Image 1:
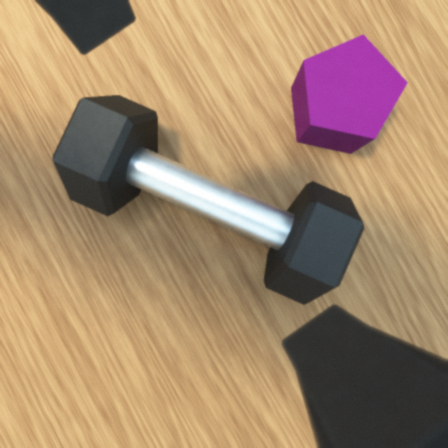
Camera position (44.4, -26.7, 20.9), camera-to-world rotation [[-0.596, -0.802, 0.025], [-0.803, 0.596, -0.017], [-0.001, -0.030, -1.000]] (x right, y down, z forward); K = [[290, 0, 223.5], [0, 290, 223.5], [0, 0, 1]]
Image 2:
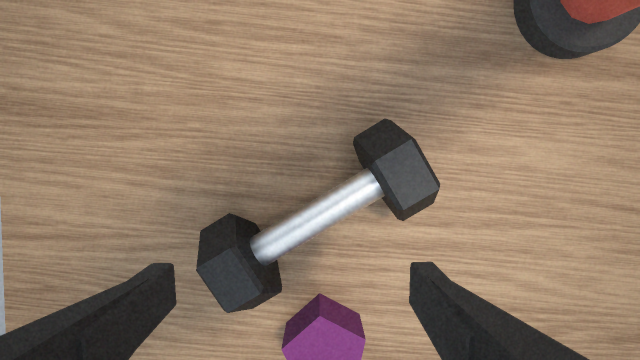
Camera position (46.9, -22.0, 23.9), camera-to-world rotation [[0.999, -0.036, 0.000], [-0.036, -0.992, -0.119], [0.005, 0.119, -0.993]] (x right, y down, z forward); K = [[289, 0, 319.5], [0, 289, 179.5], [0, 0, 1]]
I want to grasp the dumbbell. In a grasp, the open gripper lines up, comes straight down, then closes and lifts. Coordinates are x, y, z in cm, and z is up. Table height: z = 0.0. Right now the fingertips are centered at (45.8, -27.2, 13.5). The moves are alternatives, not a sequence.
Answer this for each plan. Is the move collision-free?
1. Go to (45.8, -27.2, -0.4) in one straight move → No.
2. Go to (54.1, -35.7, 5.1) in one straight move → Yes.
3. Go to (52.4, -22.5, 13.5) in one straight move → Yes.
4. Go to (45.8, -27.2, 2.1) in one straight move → No.
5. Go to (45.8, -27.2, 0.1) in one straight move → No.
